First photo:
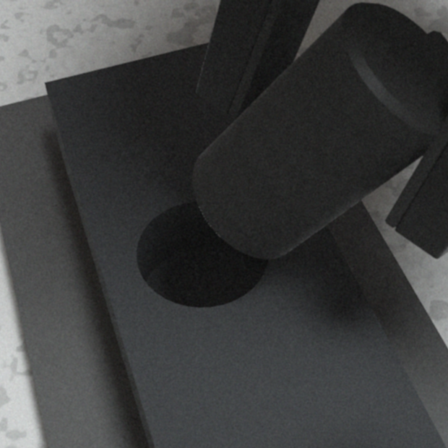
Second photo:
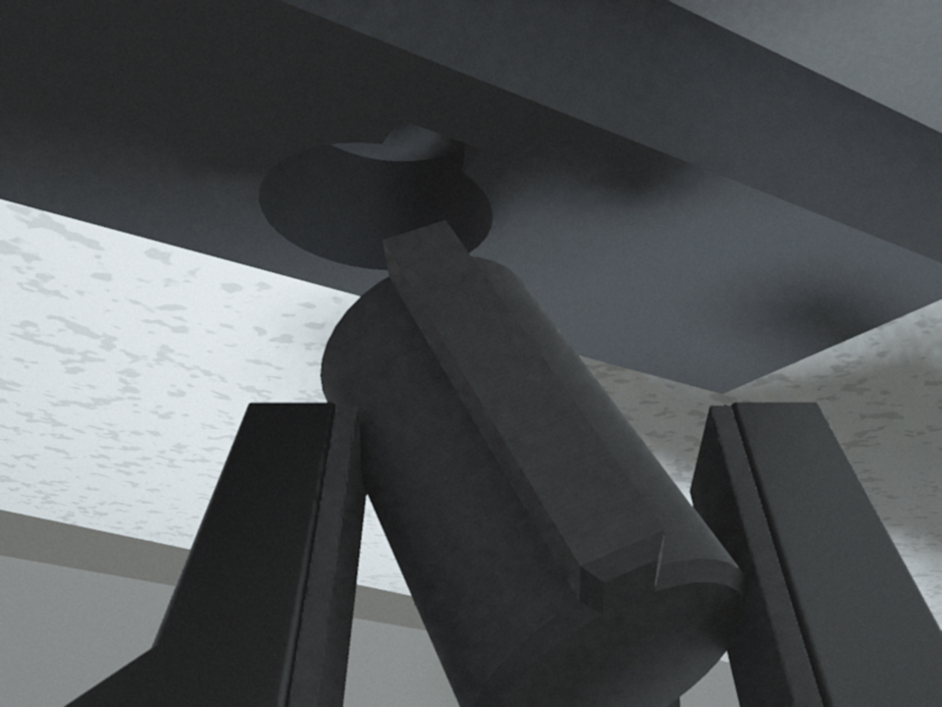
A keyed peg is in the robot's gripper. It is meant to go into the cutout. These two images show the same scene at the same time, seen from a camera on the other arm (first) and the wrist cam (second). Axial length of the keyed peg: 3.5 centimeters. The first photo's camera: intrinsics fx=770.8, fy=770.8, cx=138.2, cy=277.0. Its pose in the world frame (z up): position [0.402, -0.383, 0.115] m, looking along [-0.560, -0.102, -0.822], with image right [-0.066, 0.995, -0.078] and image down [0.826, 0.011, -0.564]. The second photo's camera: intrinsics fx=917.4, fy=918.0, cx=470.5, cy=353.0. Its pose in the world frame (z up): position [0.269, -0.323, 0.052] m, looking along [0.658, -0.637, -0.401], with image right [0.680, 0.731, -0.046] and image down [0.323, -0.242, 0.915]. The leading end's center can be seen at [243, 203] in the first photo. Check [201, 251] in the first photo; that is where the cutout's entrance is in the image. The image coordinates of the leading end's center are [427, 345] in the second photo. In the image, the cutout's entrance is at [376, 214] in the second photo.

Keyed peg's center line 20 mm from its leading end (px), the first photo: [328, 131]
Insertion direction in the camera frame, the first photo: [0.08, 0.56, 0.82]
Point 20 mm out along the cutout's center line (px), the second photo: [358, 397]
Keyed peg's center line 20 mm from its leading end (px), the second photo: [522, 506]
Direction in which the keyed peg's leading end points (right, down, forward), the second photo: [-0.39, -0.63, 0.67]
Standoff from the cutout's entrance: 15.8 mm
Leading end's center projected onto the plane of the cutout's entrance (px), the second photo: [438, 199]
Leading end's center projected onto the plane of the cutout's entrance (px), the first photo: [240, 261]
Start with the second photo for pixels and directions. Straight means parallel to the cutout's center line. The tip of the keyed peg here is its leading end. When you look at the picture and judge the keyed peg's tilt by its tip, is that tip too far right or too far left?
The tip is too far left.
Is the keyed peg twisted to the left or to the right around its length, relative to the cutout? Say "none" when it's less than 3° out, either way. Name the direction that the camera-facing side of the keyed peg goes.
Left
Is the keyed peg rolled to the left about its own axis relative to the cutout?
Yes
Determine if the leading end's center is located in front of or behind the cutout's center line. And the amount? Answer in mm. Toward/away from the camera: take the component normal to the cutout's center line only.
3.9 mm in front
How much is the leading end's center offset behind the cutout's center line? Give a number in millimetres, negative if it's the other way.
-3.9
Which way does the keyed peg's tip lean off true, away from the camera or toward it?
Away
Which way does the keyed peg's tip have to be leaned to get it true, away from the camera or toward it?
Toward
